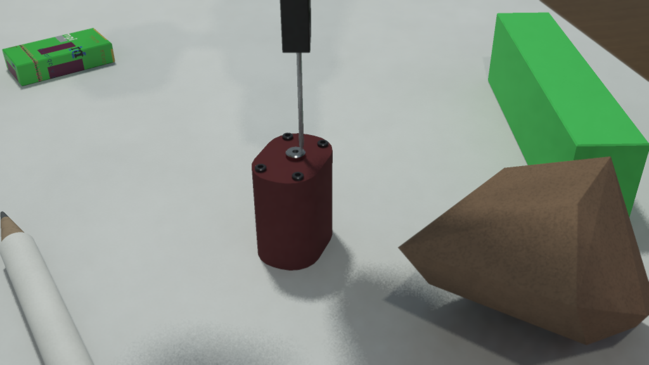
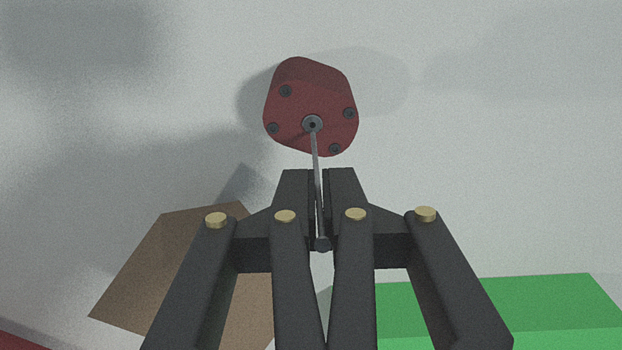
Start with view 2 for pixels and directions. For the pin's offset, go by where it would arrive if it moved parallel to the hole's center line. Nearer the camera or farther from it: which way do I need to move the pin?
Nearer the camera.
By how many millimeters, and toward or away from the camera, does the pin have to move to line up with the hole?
2.3 mm toward the camera.
